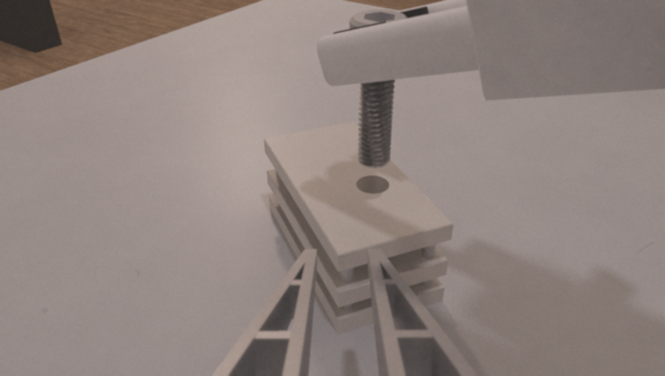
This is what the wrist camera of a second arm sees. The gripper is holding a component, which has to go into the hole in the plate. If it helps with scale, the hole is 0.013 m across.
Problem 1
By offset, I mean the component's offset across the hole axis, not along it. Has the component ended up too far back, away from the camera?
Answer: No

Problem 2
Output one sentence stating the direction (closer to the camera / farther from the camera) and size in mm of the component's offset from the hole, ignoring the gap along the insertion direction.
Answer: The component is 8.6 mm closer to the camera.

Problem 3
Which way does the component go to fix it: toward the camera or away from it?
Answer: Away from the camera, 8.6 mm.
